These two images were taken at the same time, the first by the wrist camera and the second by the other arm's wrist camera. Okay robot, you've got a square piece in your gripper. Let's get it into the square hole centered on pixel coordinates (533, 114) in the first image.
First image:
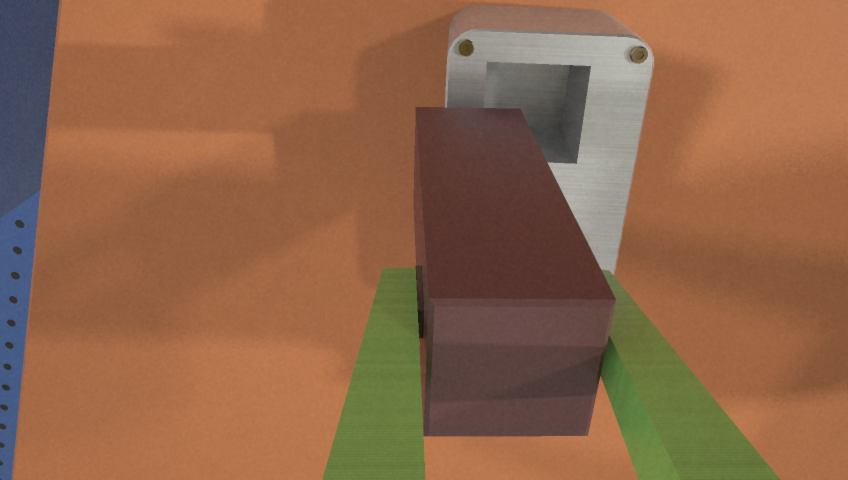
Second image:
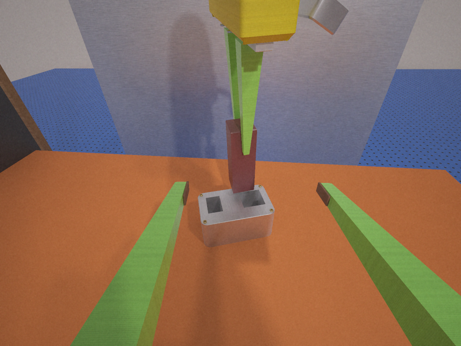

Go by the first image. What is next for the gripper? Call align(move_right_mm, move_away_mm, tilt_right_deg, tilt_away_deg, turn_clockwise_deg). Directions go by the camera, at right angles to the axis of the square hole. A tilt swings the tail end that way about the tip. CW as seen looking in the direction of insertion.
align(22.9, -5.5, -4, -3, 0)
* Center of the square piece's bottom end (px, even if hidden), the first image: (464, 155)
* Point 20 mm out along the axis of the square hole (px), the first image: (540, 134)
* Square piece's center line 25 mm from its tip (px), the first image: (472, 190)
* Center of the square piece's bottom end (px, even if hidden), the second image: (241, 184)
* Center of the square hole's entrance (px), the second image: (251, 198)
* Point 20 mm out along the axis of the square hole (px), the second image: (252, 187)
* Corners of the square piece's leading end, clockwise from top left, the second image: (229, 179), (248, 176), (253, 189), (233, 193)
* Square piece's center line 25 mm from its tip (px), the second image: (241, 172)
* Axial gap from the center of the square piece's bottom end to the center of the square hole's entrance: 11 mm
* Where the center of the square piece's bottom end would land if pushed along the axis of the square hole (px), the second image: (241, 190)
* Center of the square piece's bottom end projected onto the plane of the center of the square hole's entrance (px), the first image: (464, 144)
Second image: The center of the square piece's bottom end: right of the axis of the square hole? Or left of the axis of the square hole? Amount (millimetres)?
16 mm left
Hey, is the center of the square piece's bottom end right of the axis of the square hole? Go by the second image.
No
